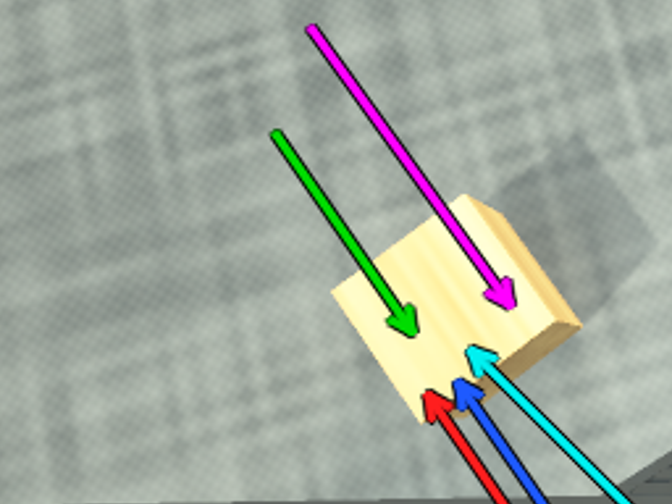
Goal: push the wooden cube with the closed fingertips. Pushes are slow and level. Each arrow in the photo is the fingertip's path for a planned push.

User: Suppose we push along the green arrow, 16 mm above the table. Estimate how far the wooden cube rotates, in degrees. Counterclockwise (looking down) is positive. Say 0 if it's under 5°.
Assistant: 61

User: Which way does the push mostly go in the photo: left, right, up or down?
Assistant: down
